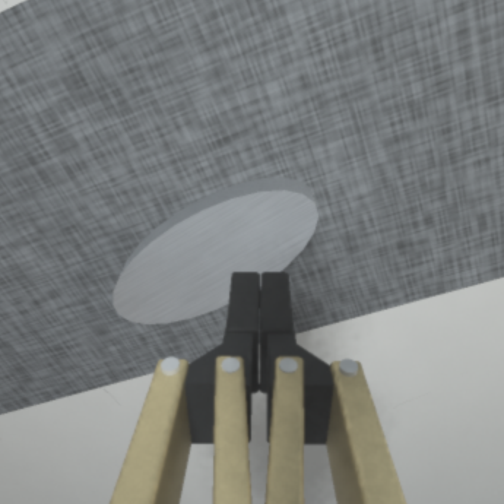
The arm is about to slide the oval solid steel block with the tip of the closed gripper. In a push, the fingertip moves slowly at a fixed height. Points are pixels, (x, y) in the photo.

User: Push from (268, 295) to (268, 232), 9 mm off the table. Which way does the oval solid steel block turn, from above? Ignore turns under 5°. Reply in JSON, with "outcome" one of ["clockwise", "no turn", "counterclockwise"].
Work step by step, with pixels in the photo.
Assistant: In the photo, it goes mostly up.
The center of mass is at (210, 255).
The push's line passes right of the center of mass.
Pushing up, right of the center of mass, turns it counterclockwise.
Answer: {"outcome": "counterclockwise"}
